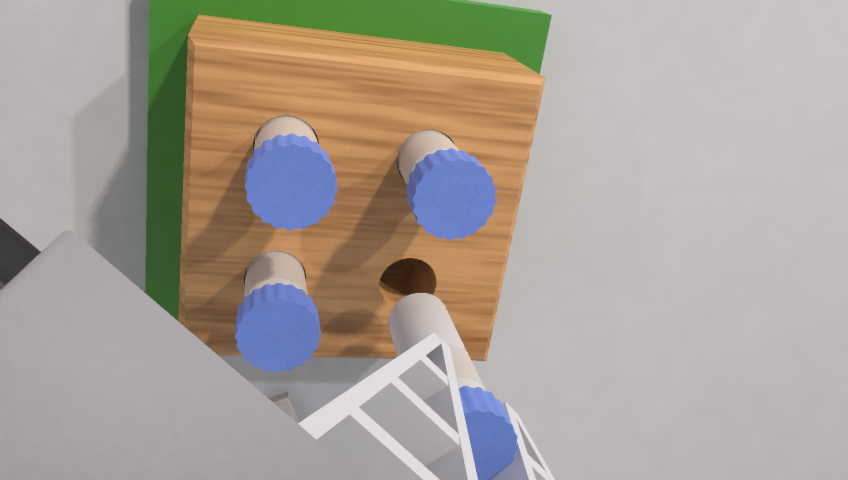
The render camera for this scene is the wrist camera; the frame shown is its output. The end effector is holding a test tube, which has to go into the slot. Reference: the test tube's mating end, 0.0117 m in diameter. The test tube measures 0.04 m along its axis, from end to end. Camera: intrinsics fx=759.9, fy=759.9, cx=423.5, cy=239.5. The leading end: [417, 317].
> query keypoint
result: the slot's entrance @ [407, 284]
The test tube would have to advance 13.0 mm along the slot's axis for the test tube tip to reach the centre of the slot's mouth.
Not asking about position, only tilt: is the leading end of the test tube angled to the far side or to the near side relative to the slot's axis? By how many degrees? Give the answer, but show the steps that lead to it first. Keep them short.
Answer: If it were straight, the test tube would be seen about 31° from end-on
It's seen about 31° from end-on
Its tail end leans 31 - 31 = 0°
Answer: 0 degrees

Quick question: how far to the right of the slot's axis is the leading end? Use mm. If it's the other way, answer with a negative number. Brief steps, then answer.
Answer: Leading end at [417, 317], slot at [407, 284]
Gap along the axis ≈ 13.0 mm
Pushed straight in, it lands at [405, 287]
Its miss has a component of 3.5 px left
Scale that way ≈ 4.78 px/mm
Offset = 3.5 / 4.78 = 0.7 mm
Answer: -0.7

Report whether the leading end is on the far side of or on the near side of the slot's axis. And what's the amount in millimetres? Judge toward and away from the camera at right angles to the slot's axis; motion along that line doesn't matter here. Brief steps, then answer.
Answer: Leading end at [417, 317], slot at [407, 284]
Gap along the axis ≈ 13.0 mm
Pushed straight in, it lands at [405, 287]
Its miss has a component of 1.3 px to the far side
Scale that way ≈ 4.19 px/mm
Offset = 1.3 / 4.19 = 0.3 mm
Answer: Far side, 0.3 mm
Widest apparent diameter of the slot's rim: 59 px
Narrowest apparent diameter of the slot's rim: 51 px
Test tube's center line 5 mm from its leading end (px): [422, 330]
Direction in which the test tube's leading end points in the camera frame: [-0.20, -0.40, 0.90]
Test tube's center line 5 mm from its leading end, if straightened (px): [422, 330]
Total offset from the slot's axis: 0.8 mm
